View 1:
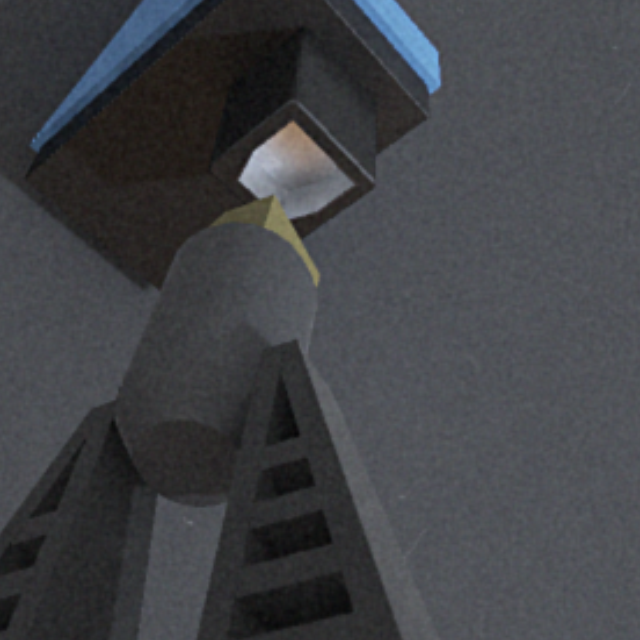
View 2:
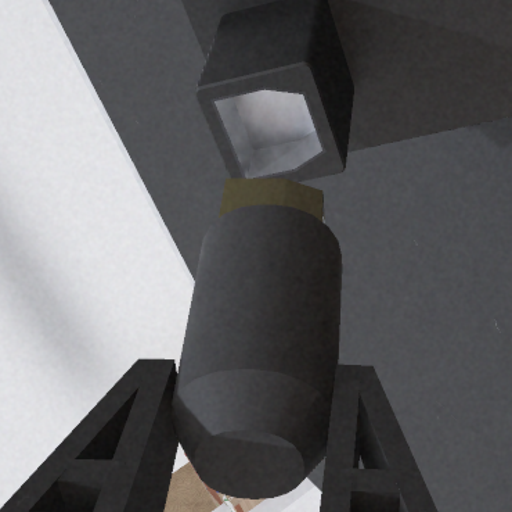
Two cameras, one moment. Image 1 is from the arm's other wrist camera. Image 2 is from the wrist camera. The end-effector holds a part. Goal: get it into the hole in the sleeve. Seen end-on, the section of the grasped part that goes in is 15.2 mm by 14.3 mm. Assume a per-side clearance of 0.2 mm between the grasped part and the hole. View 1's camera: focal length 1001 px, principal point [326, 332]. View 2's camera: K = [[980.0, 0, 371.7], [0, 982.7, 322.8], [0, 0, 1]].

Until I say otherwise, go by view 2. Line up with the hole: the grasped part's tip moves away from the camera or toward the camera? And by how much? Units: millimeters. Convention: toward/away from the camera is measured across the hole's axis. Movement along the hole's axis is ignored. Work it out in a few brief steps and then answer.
View 2: leading end at [277, 217], hole at [271, 132]
View 1: leading end at [256, 249], hole at [292, 177]
Let g be the gap along the axis, d the offset away from view 2's camera, and s the offset to the right in view 2
s ≈ 3.7 mm
In view 2 it looks 12.1 mm out along the axis: 0.52 g + 0.85 d - 0.02 s = 12.1
In view 1 it looks 11.4 mm out along the axis: 0.54 g - 0.79 d + 0.29 s = 11.4
Solving: g = 21.1 mm, d = 1.4 mm
So: 1.4 mm toward

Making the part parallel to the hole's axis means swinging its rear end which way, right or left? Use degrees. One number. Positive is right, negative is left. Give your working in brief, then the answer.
Leading end at [277, 217]
30 mm back along its center line: [261, 364]
If it were straight, that would be at [251, 351]
The difference has a component of 12.0 px right
At about 7.69 px/mm, that's 12.0 / 7.69 = 1.6 mm
Its rear end leans asin(1.6 / 30) = 3° that way, so its leading end points left
So: -3

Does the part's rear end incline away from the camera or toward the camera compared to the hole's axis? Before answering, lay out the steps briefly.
Leading end at [277, 217]
30 mm back along its center line: [261, 364]
If it were straight, that would be at [251, 351]
The difference has a component of 11.6 px away from the camera
At about 5.5 px/mm, that's 11.6 / 5.5 = 2.1 mm
Its rear end leans asin(2.1 / 30) = 4° that way, so its leading end points toward the camera
So: away

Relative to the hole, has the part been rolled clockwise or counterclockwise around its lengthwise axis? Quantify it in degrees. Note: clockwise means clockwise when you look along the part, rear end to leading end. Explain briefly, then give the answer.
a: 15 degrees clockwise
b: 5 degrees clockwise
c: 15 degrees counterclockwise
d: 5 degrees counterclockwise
Across its leading end, its midline runs from [231, 216] to [324, 217]
Matched to the hole, that would run from [234, 226] to [322, 207]
So it's rolled about 15° clockwise
So: a
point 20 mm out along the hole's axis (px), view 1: [282, 247]
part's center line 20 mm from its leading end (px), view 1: [232, 328]
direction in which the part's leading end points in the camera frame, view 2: [0.01, -0.72, 0.69]
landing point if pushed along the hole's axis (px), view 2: [292, 143]
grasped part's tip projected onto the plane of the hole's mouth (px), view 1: [268, 174]

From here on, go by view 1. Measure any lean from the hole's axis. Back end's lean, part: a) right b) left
b

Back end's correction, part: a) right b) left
a
